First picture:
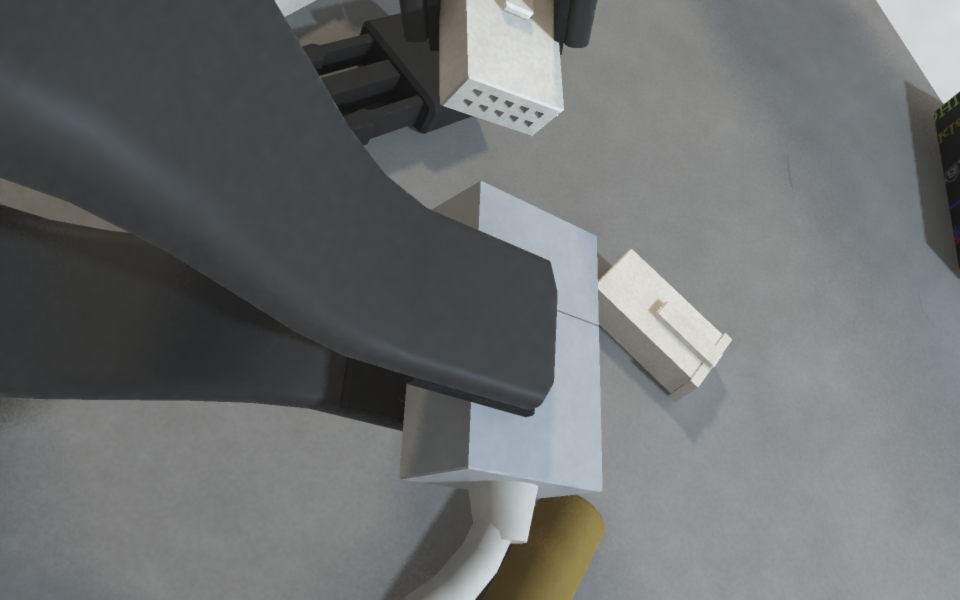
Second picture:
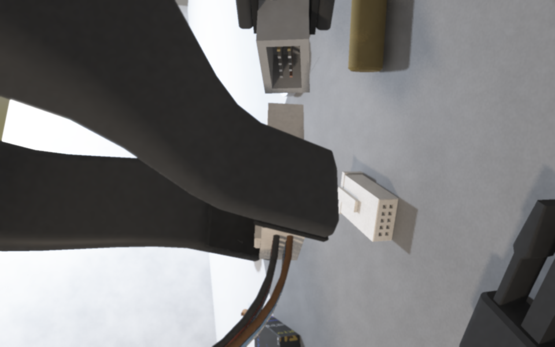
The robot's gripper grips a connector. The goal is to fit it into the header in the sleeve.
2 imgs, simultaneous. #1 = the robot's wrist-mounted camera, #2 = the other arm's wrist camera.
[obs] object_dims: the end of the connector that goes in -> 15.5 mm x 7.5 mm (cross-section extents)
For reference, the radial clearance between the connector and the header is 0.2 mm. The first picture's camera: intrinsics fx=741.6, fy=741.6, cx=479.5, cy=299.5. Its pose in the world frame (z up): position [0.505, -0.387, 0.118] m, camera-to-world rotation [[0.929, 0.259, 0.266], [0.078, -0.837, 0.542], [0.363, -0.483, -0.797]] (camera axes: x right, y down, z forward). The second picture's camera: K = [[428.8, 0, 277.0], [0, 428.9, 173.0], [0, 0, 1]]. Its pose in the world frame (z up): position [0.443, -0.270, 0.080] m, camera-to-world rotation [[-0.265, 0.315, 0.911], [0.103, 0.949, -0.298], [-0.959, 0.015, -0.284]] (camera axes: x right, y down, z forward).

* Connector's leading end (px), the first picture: (502, 108)
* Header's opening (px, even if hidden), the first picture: (509, 226)
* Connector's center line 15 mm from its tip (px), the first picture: (498, 20)
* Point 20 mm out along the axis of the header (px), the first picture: (512, 99)
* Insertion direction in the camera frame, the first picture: [-0.04, 0.93, -0.38]
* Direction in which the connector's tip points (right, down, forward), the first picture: [0.02, 0.94, -0.34]
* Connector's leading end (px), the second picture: (282, 124)
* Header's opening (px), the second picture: (285, 68)
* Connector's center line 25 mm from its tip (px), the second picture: (281, 226)
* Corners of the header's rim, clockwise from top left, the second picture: (265, 47), (299, 45), (301, 87), (272, 88)
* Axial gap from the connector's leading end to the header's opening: 17.4 mm
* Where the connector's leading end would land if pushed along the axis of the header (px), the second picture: (284, 63)
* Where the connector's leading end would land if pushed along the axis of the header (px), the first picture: (498, 221)
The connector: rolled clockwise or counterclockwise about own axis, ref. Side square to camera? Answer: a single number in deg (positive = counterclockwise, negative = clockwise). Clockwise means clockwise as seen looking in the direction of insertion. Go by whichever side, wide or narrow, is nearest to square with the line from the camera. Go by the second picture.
-4.2
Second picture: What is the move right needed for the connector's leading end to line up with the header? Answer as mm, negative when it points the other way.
+0.2
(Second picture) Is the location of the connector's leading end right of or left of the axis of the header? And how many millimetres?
Left, 0.2 mm
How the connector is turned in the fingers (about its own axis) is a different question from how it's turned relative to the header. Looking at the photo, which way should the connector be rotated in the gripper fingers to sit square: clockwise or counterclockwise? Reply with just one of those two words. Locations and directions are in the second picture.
clockwise
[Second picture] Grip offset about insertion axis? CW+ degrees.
-31.6°
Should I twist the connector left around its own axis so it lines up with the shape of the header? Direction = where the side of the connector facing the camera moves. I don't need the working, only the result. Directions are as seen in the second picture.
Yes
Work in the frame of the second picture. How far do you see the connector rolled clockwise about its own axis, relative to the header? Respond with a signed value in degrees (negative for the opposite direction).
+8.4
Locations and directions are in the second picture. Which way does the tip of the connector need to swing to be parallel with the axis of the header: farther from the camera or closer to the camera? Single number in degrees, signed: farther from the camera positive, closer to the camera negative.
-4.1
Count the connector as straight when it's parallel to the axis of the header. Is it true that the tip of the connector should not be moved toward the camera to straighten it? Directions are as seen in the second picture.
No
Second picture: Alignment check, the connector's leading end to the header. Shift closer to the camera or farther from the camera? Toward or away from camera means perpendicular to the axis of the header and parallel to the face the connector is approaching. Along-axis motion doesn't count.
Farther
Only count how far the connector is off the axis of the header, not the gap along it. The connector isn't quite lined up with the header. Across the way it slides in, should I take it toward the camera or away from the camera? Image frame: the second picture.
away
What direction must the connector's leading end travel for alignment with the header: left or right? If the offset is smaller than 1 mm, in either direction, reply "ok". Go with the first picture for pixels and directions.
Right
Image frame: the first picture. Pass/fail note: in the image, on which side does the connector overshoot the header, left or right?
Left
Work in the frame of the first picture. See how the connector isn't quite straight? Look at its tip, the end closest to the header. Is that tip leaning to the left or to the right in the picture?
Right
